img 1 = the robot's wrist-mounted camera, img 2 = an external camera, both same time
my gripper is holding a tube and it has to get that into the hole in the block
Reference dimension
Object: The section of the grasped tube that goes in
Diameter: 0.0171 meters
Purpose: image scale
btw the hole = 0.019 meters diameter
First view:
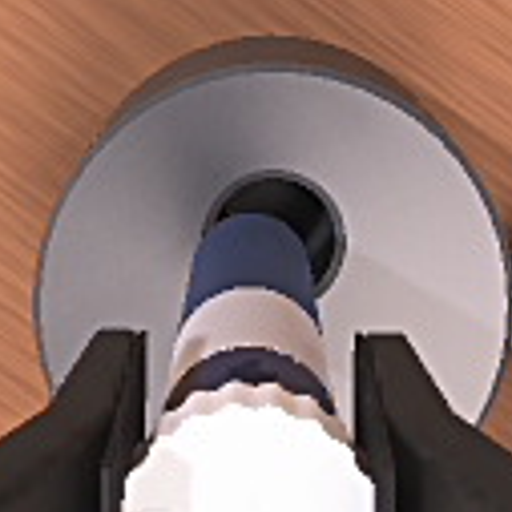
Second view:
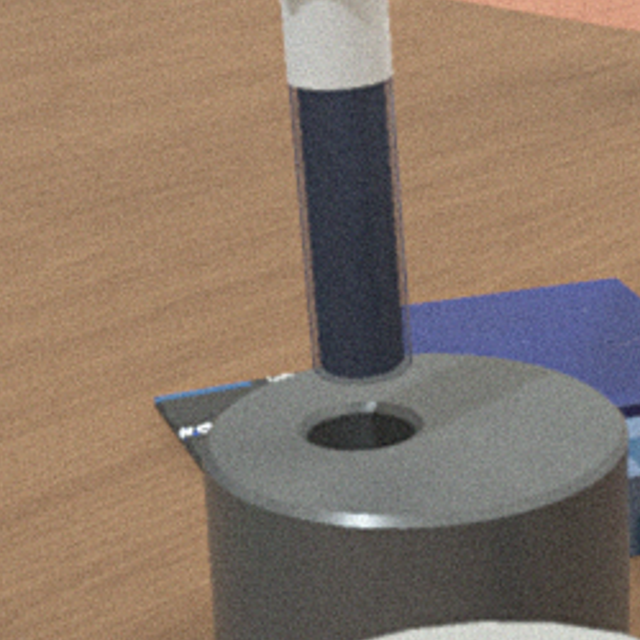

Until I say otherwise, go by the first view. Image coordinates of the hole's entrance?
(273, 241)
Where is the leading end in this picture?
(250, 271)
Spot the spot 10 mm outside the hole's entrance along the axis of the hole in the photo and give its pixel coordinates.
(274, 256)
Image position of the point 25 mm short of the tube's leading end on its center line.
(250, 311)
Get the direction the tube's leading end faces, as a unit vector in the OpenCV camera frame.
[-0.01, 0.03, 1.00]
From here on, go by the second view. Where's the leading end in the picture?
(363, 368)
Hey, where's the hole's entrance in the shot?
(360, 425)
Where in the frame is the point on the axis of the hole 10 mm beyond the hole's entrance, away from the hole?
(358, 372)
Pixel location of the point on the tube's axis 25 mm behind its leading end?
(352, 229)
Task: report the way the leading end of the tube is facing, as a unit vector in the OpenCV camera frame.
[0.05, 0.96, 0.28]
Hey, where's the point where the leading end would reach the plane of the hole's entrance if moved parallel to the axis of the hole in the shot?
(365, 433)
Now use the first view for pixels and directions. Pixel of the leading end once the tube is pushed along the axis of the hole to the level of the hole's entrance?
(251, 252)
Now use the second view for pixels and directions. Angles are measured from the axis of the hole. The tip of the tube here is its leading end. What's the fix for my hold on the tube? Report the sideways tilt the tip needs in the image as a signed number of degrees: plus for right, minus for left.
-2°
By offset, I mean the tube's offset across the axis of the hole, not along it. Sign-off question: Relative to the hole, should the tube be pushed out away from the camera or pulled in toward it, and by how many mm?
Out away from the camera, 3.7 mm
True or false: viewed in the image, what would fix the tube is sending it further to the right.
False
